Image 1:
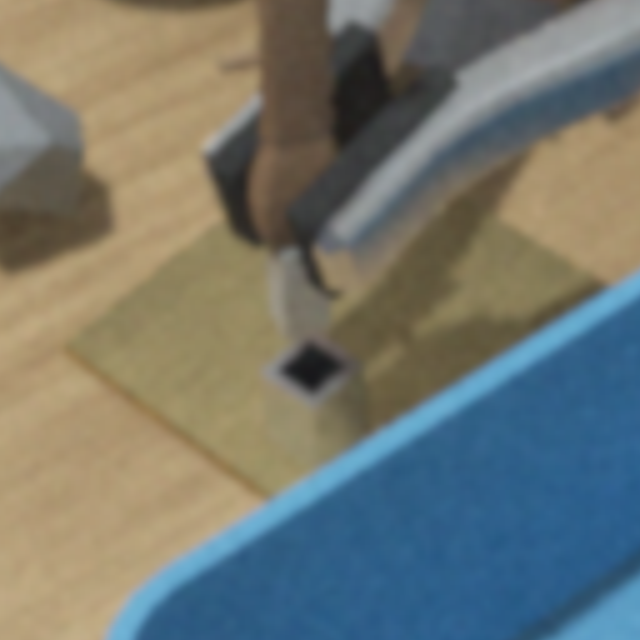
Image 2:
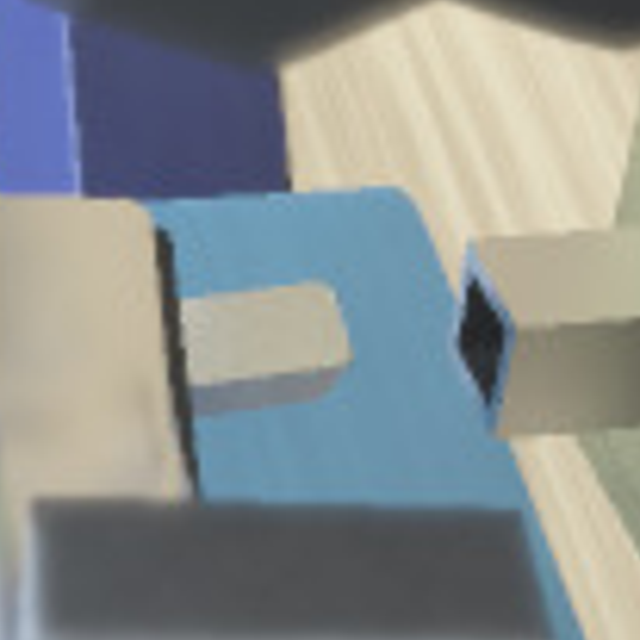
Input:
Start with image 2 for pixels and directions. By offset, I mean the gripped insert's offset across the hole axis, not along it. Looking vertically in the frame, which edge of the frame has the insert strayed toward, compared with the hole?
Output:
The top edge
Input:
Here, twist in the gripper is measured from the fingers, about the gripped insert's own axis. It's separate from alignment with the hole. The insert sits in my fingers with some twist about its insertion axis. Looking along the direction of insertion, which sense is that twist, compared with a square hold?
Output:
Clockwise
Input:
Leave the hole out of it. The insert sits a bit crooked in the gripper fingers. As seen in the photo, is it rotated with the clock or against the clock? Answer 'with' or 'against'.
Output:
with
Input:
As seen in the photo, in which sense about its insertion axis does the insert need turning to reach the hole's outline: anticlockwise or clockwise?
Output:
anticlockwise
